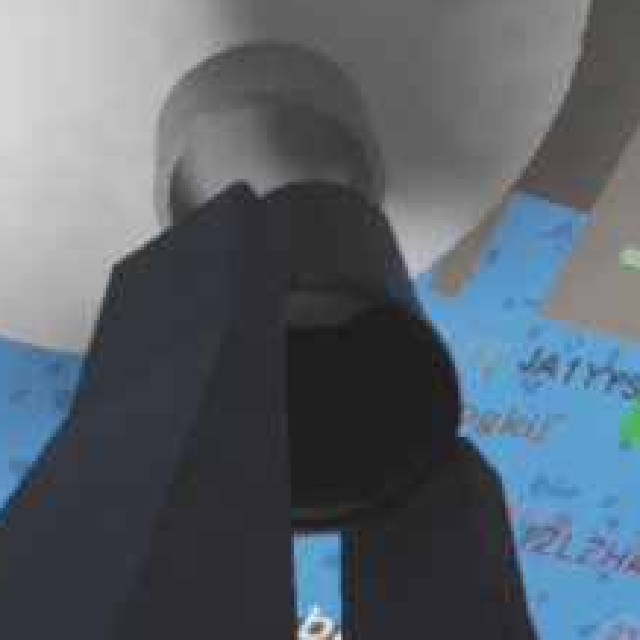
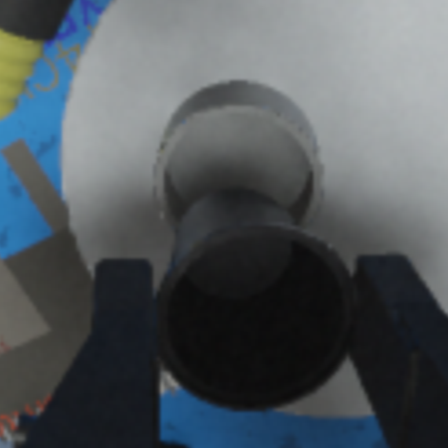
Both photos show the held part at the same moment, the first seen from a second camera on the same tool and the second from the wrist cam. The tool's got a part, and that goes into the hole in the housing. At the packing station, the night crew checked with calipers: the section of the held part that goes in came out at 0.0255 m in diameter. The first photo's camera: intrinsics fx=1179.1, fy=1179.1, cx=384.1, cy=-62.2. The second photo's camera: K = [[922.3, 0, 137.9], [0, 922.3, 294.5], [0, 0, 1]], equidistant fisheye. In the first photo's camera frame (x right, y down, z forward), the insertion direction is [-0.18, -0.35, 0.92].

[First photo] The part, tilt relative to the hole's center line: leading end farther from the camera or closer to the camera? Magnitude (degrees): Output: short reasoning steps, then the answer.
Leading end at (312, 256)
30 mm back along its center line: (312, 389)
If it were straight, that would be at (342, 399)
The difference has a component of 15.3 px closer to the camera
At about 6.29 px/mm, that's 15.3 / 6.29 = 2.4 mm
Its tail end leans asin(2.4 / 30) = 5° that way, so its leading end points farther from the camera
So: farther, 5 degrees
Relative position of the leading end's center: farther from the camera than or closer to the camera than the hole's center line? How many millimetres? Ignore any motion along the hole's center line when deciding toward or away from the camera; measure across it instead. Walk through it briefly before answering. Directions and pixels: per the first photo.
The first photo: leading end at (312, 256), hole at (272, 193)
The second photo: leading end at (235, 245), hole at (238, 184)
Let g be the gap along the axis, d the offset away from the first photo's camera, and s the offset to the right in the first photo
s ≈ 4.4 mm
In the first photo it looks 10.1 mm out along the axis: 0.55 g + 0.84 d - 0.02 s = 10.1
In the second photo it looks 12.7 mm out along the axis: 0.39 g - 0.43 d + 0.81 s = 12.7
Solving: g = 21.4 mm, d = -1.9 mm
So: closer, 1.9 mm
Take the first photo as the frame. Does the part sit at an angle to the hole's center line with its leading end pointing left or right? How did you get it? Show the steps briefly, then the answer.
Leading end at (312, 256)
30 mm back along its center line: (312, 389)
If it were straight, that would be at (342, 399)
The difference has a component of 28.2 px left
At about 8.06 px/mm, that's 28.2 / 8.06 = 3.5 mm
Its tail end leans asin(3.5 / 30) = 7° that way, so its leading end points right
So: right
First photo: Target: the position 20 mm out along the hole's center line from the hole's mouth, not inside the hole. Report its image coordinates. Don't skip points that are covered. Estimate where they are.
(284, 266)
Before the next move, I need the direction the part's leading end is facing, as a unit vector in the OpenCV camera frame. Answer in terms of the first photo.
[-0.06, -0.29, 0.95]
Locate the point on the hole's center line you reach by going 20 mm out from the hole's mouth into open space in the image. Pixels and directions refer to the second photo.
(237, 221)
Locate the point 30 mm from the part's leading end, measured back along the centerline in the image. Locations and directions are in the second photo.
(254, 311)
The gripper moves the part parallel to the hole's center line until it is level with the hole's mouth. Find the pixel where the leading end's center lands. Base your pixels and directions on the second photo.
(236, 203)
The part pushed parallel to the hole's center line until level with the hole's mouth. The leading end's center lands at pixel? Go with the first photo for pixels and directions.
(296, 178)
